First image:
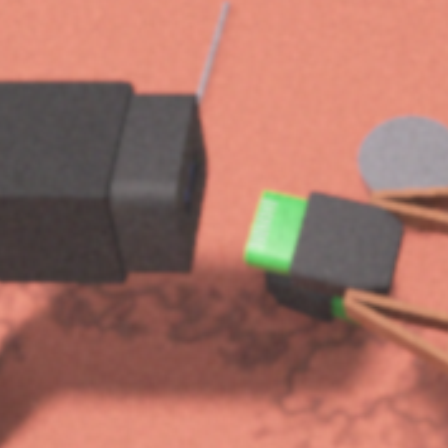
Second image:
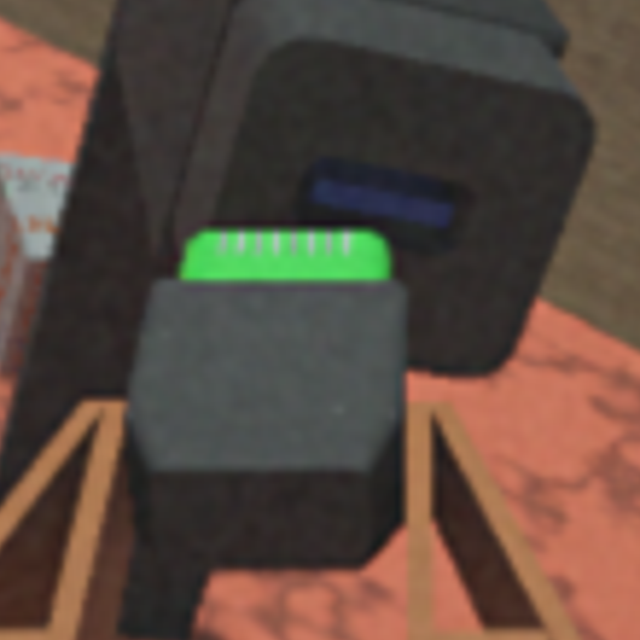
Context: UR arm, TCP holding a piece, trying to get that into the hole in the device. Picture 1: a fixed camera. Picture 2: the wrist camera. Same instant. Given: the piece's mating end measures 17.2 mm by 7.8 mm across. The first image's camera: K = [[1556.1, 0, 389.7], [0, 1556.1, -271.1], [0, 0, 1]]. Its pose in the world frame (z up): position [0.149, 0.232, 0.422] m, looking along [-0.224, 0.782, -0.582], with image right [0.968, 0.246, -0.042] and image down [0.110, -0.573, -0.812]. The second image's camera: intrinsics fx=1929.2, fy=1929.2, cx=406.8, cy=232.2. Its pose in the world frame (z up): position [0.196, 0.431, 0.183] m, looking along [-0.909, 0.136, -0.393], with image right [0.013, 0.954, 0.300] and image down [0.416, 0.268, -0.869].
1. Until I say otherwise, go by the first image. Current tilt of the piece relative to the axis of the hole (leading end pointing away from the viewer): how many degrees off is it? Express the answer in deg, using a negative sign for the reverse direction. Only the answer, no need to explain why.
+3
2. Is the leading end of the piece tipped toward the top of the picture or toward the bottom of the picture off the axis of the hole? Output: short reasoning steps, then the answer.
Leading end at (255, 227)
30 mm back along its center line: (378, 255)
If it were straight, that would be at (381, 228)
The difference has a component of 27.0 px toward the bottom of the picture
At about 4.48 px/mm, that's 27.0 / 4.48 = 6.0 mm
Its back end leans asin(6.0 / 30) = 12° that way, so its leading end points toward the top of the picture
Final answer: Up
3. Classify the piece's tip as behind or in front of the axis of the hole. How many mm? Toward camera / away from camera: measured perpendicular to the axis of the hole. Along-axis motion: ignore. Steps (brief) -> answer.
The first image: leading end at (255, 227), hole at (192, 183)
The second image: leading end at (288, 270), hole at (384, 207)
Let g be the gap along the axis, d the offset away from the first image's camera, and s the offset downward in the first image
s ≈ 9.8 mm
In the first image it looks 15.4 mm out along the axis: 0.98 g + 0.18 d = 15.4
In the second image it looks 1.7 mm out along the axis: 0.49 g + 0.87 d - 0.01 s = 1.7
Solving: g = 17.1 mm, d = -7.6 mm
Final answer: In front, 7.6 mm
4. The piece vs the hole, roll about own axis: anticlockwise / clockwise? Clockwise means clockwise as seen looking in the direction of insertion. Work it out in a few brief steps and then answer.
Across its leading end, its midline runs from (245, 262) to (265, 192)
Matched to the hole, that would run from (244, 257) to (266, 197)
So it's rolled about 18° anticlockwise
Final answer: Anticlockwise
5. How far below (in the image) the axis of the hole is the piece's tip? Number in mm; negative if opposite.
+9.8
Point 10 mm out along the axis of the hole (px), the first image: (232, 184)
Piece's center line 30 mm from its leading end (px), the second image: (265, 483)
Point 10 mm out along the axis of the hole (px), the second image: (405, 256)
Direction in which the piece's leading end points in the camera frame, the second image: [0.00, -0.49, 0.87]
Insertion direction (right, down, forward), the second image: [-0.20, -0.46, 0.86]
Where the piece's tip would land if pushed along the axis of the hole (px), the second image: (260, 182)
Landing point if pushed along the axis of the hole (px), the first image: (184, 226)
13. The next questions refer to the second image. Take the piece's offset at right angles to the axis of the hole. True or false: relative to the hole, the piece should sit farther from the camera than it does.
True
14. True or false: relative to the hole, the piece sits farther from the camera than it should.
False
